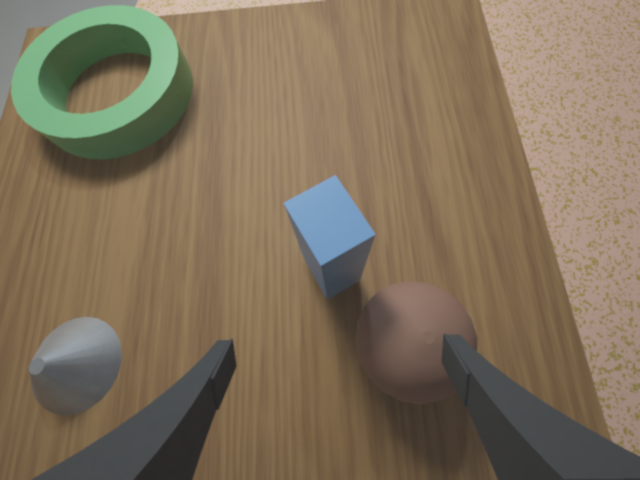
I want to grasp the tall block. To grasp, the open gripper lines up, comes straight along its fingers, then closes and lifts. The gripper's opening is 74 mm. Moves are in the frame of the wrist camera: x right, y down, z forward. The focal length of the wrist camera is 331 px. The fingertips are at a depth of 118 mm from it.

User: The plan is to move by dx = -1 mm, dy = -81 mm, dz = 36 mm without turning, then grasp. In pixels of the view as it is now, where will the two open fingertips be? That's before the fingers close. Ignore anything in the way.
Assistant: (253, 154) and (411, 147)

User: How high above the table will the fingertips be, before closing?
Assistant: 54 mm

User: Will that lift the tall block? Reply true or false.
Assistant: false
